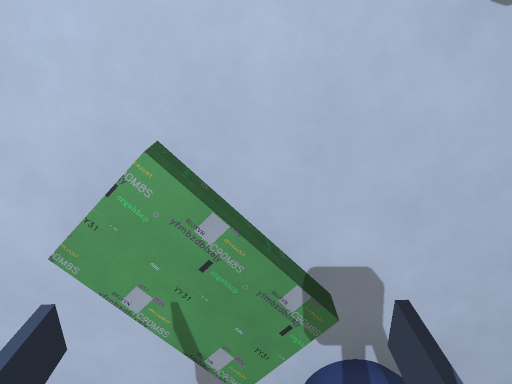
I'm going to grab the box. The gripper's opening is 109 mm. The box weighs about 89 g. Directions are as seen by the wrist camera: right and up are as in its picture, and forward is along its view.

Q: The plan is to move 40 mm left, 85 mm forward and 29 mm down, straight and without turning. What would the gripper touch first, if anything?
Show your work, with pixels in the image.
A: Path of the gripper's tip: (226, 323) to (170, 316)
Height above the table: 105 mm to 35 mm
Nothing is in the way.
Answer: Nothing

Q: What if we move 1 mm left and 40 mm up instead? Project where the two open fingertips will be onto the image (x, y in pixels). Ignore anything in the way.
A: (60, 206) and (387, 202)

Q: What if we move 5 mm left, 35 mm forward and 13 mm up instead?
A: (97, 264) and (346, 261)

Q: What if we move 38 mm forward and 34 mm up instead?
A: (111, 216) and (356, 213)

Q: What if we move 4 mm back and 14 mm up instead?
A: (55, 286) and (395, 282)

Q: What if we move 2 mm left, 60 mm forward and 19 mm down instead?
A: (125, 316) and (340, 314)

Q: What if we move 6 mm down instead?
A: (63, 343) and (389, 339)

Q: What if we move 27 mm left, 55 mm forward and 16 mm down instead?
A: (72, 313) and (292, 310)
